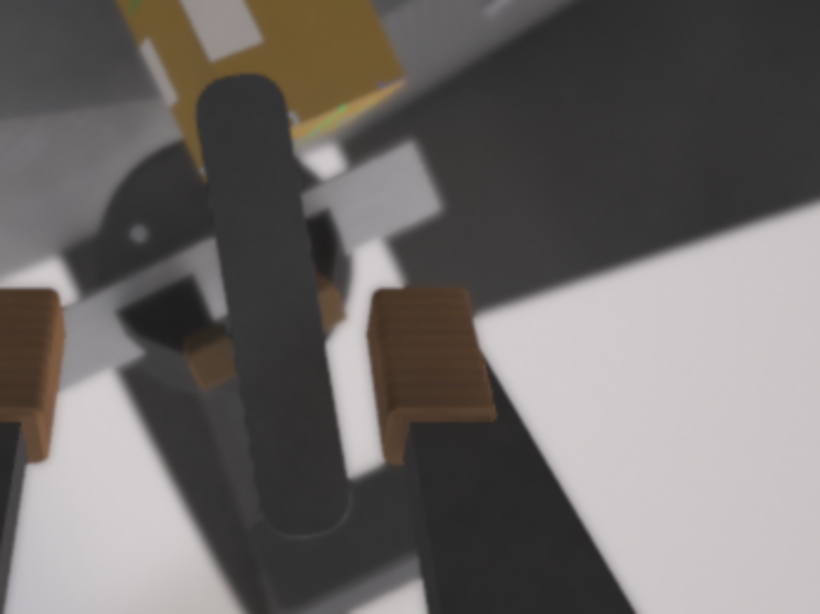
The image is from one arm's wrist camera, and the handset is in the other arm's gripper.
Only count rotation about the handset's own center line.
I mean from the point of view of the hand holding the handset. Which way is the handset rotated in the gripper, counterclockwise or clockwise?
Counterclockwise
